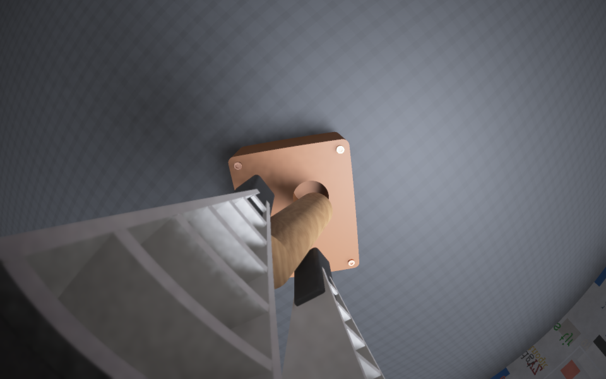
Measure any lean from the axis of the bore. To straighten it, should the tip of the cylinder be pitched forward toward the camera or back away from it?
The tip should be pitched forward toward the camera.
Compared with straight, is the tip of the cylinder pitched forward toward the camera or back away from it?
The tip is pitched back away from the camera.
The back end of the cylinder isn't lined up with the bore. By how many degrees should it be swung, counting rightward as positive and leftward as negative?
+16.0°
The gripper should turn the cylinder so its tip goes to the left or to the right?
So the tip goes to the left.
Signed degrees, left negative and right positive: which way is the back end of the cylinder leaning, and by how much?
-16.0°
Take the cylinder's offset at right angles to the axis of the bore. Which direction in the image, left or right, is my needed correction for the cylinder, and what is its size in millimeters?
Left, 1 mm
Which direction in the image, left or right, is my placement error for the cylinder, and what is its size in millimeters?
Right, 1 mm
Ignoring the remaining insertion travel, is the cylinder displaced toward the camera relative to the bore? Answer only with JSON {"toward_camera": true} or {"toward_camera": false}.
{"toward_camera": false}
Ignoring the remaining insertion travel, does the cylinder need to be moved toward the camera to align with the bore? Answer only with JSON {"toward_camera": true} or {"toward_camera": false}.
{"toward_camera": true}
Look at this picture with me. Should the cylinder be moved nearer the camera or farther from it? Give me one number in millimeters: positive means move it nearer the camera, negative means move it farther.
+1 mm
